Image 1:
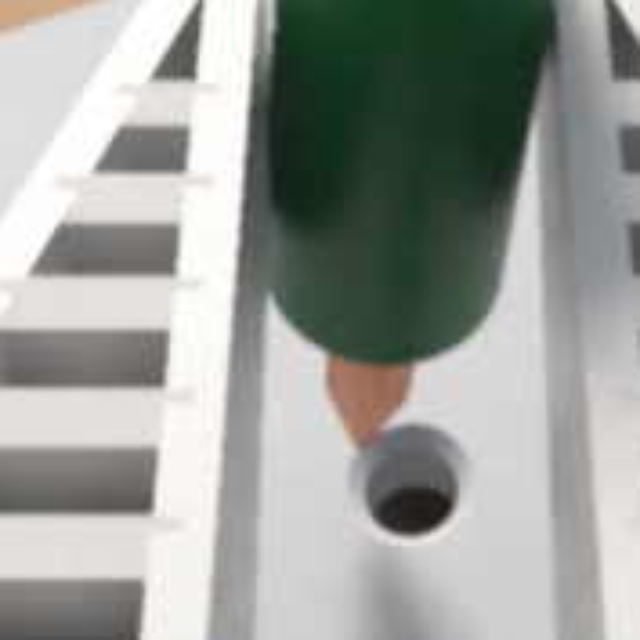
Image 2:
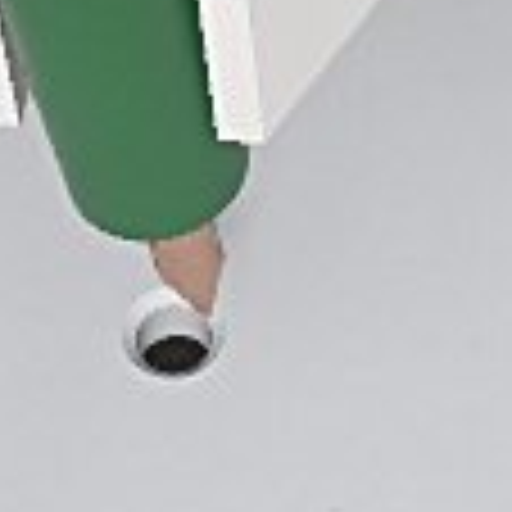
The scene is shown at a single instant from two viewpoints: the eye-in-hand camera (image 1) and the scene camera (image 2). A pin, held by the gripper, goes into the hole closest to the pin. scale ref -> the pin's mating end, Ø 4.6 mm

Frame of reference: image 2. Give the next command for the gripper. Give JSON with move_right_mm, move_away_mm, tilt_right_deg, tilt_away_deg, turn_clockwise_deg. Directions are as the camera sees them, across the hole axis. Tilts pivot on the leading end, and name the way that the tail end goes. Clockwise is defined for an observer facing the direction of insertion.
{"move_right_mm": -2.4, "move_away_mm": 0.9, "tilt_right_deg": 8, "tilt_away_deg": -3, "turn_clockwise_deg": 0}
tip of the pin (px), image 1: (360, 445)
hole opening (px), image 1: (410, 483)
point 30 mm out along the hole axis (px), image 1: (369, 165)
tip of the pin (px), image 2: (207, 313)
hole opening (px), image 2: (173, 331)
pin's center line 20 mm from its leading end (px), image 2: (154, 152)
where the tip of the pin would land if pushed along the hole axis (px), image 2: (209, 340)
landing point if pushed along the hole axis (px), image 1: (365, 479)
